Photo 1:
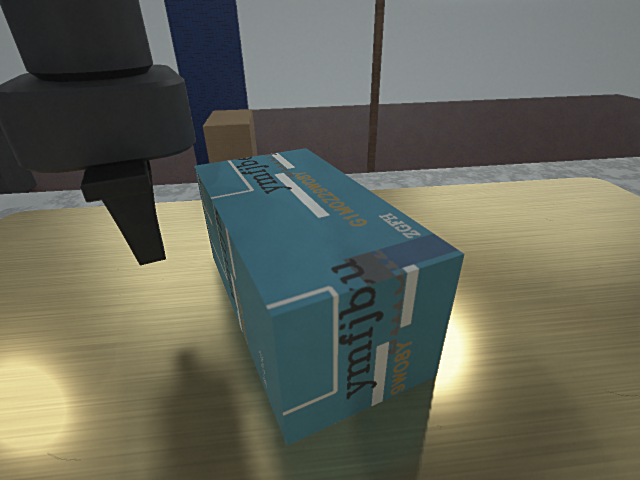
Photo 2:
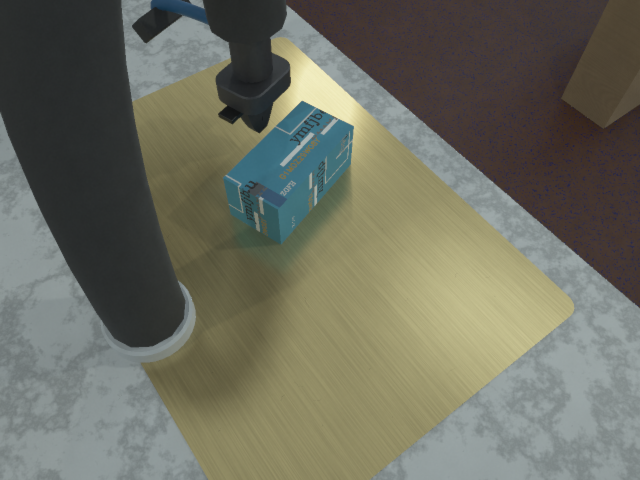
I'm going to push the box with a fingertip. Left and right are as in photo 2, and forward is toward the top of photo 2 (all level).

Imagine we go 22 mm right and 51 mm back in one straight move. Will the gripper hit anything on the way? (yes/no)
yes
